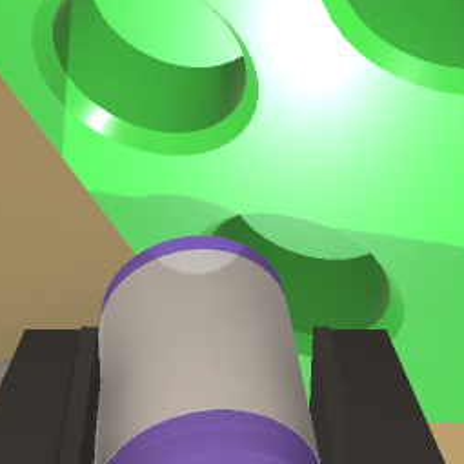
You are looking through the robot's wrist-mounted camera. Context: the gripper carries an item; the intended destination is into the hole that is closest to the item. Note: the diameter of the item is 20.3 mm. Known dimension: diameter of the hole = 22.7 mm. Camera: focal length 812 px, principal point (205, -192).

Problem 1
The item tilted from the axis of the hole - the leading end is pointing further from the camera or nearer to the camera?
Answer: Further

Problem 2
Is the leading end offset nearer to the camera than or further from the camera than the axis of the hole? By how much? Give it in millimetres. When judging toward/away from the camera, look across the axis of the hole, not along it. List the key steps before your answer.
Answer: Leading end at (192, 295), hole at (293, 289)
Gap along the axis ≈ 7.6 mm
Pushed straight in, it lands at (210, 234)
Its miss has a component of 24.6 px nearer to the camera
Scale that way ≈ 5.1 px/mm
Offset = 24.6 / 5.1 = 4.8 mm
Final answer: Nearer, 4.8 mm

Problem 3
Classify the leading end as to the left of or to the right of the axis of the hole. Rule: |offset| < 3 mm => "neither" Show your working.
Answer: Leading end at (192, 295), hole at (293, 289)
Gap along the axis ≈ 7.6 mm
Pushed straight in, it lands at (210, 234)
Its miss has a component of 94.0 px to the left
Scale that way ≈ 8.47 px/mm
Offset = 94.0 / 8.47 = 11.1 mm
Final answer: Left

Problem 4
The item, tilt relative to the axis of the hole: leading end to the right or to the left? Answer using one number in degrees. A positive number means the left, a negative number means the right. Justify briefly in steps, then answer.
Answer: Leading end at (192, 295)
10 mm back along its center line: (199, 379)
If it were straight, that would be at (164, 389)
The difference has a component of 32.1 px to the right
At about 10.05 px/mm, that's 32.1 / 10.05 = 3.2 mm
Its rear end leans asin(3.2 / 10) = 19° that way, so its leading end points to the left
Final answer: 19
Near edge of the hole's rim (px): (310, 231)
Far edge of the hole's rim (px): (278, 340)
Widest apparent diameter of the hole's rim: 193 px
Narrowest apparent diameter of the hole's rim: 113 px
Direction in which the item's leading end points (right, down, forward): [-0.09, -0.28, 0.96]
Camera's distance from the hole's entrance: 11.4 cm
